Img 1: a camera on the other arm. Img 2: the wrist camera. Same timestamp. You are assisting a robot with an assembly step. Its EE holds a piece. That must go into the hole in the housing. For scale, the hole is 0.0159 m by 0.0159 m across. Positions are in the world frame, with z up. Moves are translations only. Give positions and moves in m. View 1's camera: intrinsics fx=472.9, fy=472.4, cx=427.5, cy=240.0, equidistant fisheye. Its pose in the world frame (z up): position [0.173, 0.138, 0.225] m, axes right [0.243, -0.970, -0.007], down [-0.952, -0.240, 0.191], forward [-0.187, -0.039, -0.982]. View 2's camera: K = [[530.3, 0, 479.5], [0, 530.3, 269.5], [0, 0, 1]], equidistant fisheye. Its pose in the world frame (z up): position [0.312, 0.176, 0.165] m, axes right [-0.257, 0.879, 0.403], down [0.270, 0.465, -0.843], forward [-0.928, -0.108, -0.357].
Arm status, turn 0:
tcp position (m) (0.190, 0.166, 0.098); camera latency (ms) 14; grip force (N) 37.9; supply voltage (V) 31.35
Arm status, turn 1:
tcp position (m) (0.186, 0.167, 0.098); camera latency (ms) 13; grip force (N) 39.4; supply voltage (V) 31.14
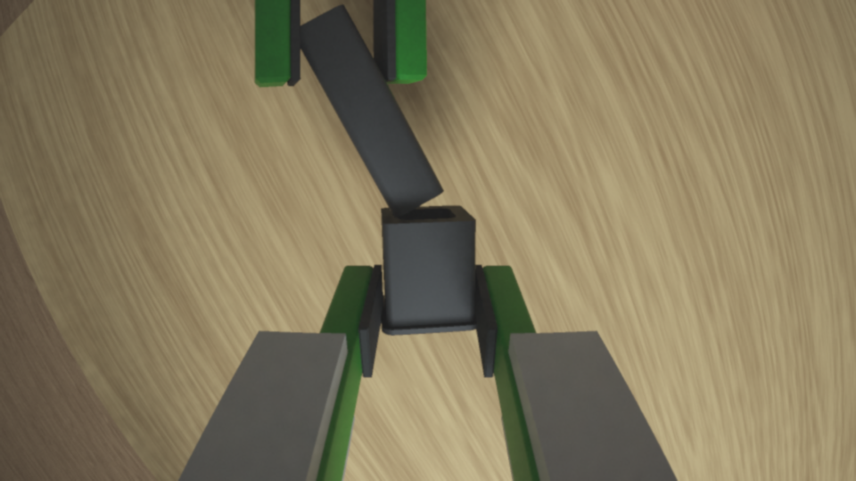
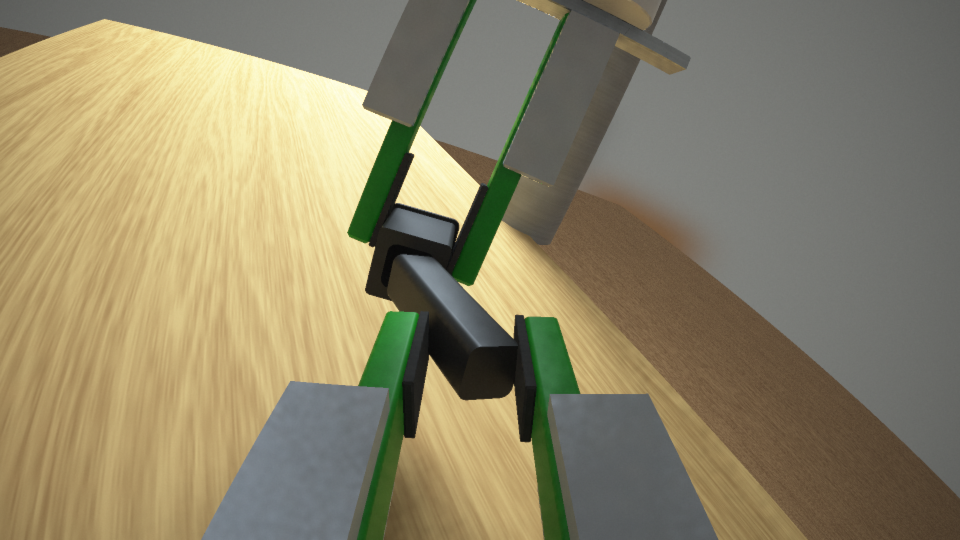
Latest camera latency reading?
13 ms

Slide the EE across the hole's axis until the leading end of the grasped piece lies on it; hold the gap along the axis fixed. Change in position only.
(0.001, -0.002, 0.000)

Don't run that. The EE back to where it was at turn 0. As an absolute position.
(0.190, 0.166, 0.098)

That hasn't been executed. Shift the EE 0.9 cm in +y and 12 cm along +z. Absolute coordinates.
(0.186, 0.176, 0.218)
